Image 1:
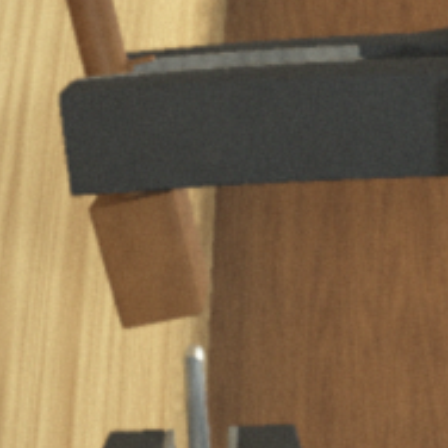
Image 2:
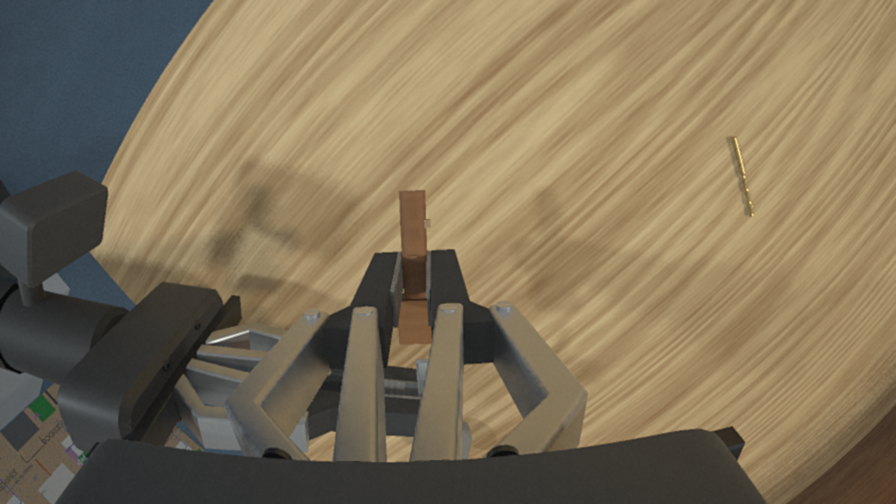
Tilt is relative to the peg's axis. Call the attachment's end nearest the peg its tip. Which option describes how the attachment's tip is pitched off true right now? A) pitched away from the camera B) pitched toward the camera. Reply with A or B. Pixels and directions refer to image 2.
B

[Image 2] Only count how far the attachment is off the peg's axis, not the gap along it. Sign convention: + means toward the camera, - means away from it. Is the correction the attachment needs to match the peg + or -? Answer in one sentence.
The correction is +.

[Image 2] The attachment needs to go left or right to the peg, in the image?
Right

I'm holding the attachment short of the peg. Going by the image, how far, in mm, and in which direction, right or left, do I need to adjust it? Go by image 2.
1.1 mm, right

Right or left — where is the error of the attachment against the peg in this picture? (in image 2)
Left
